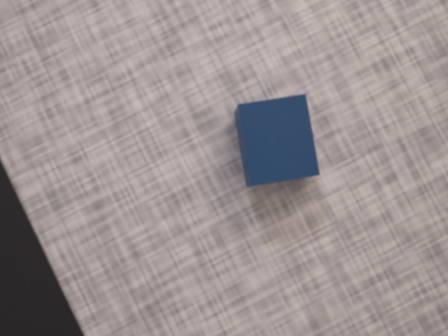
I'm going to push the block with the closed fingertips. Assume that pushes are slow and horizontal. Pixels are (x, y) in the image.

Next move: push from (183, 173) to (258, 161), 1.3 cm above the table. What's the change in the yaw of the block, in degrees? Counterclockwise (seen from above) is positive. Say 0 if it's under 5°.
7
